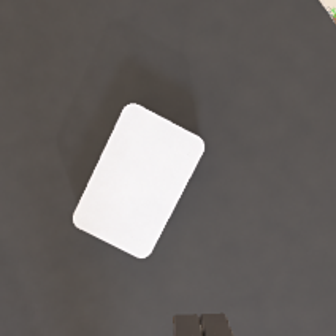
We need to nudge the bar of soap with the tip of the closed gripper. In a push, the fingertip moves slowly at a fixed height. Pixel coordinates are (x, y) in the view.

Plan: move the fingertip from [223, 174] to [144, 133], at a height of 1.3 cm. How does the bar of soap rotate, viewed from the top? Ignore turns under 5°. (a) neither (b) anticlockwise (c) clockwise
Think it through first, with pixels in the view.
In the view, it goes mostly left.
The center of mass is at [138, 182].
The push's line passes above the center of mass.
Pushing left, above the center of mass, turns it counterclockwise.
Answer: b
